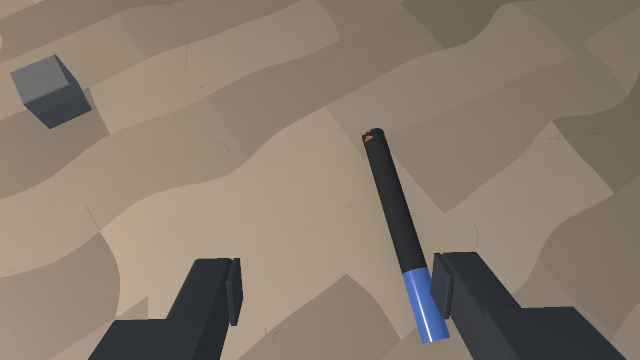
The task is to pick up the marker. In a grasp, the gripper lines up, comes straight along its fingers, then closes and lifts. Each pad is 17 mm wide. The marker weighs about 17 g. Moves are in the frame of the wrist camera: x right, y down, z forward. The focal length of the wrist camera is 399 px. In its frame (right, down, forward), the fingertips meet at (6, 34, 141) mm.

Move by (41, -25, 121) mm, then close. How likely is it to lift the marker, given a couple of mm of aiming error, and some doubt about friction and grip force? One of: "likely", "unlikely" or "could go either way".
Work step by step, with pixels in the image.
Open fingertips: (341, 195) and (442, 192)
Their height above the table: 12 mm
Way in: clear.
The fingers overlap it by 14 mm from their tips.
Width at the pads: 16 mm
Once gripped, the pads press on it about 15° from head-on.
Weight: about 17 g
Center of mass: (401, 226)
The pads can hold that.
Answer: likely

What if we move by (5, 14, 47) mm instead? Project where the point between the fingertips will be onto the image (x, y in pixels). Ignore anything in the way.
(342, 280)

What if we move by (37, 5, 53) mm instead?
(409, 260)

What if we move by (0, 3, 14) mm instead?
(335, 273)

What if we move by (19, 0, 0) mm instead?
(391, 275)

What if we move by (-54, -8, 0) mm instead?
(184, 253)

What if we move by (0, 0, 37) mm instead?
(333, 255)

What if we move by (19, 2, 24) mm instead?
(380, 267)
